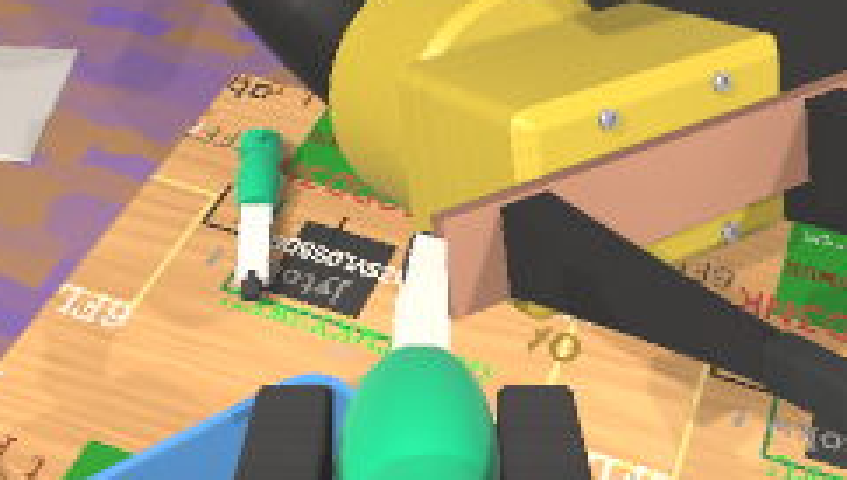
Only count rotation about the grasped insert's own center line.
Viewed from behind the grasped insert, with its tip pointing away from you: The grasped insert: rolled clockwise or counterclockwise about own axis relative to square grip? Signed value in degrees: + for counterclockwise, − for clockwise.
-15
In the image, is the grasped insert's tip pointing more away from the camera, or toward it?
away
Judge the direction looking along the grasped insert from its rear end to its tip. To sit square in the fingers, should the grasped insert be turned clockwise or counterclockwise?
counterclockwise
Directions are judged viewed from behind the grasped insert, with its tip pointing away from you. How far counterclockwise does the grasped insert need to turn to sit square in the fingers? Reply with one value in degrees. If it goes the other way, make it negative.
+15
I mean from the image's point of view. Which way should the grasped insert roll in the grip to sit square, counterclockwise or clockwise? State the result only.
counterclockwise
